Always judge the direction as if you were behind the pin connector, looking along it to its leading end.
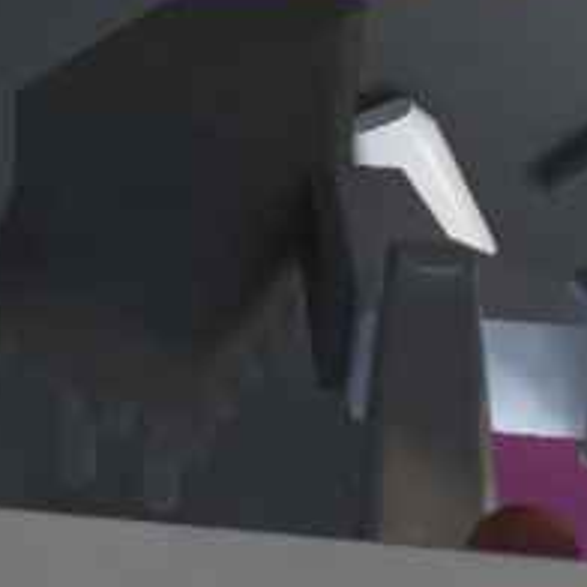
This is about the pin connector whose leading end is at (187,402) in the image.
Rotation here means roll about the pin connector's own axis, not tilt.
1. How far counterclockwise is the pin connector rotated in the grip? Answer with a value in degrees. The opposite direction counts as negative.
-21
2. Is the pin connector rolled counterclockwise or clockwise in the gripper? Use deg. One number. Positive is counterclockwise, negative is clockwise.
-21
